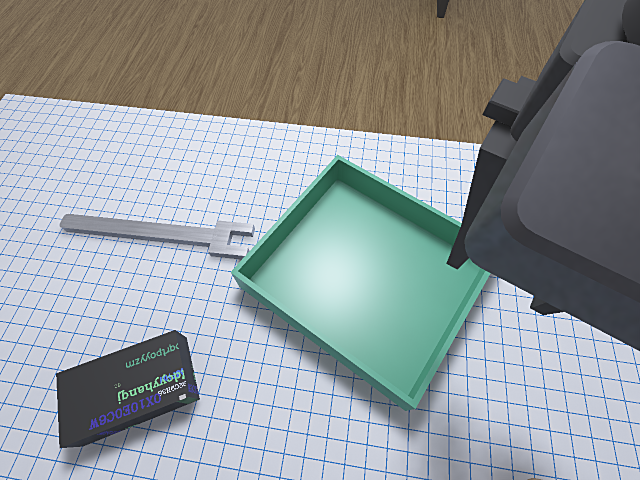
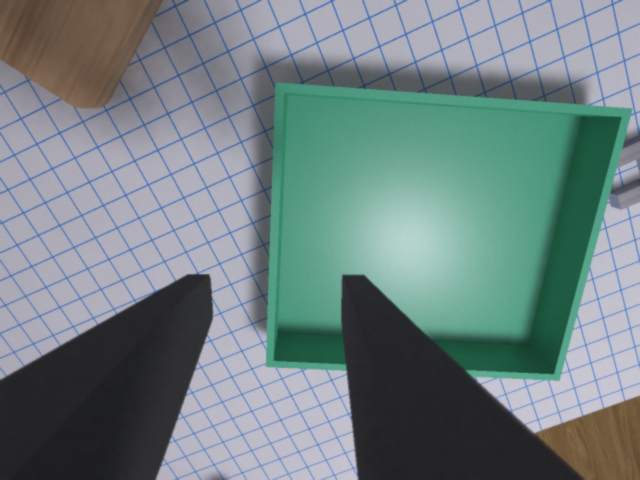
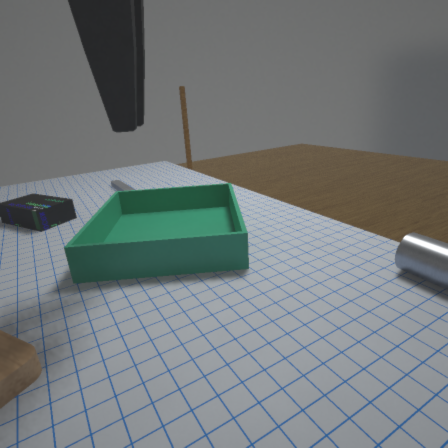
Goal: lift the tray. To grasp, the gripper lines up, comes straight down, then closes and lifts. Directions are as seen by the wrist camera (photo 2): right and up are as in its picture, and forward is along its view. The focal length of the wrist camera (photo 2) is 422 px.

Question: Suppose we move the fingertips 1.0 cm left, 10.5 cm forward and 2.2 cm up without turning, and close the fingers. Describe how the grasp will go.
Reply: It's held firmly, and lifts cleanly.

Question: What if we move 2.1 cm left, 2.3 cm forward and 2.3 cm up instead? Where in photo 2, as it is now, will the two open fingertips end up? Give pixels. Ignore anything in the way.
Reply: [167, 219] and [277, 220]

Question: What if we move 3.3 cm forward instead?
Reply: [234, 283] and [336, 284]

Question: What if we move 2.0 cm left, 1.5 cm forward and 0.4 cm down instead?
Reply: [161, 301] and [277, 301]

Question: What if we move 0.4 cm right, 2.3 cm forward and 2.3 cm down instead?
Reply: [241, 351] and [350, 351]

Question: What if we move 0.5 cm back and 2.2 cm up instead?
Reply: [207, 218] and [342, 219]

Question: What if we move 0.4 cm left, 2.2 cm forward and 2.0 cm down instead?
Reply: [216, 346] and [326, 346]
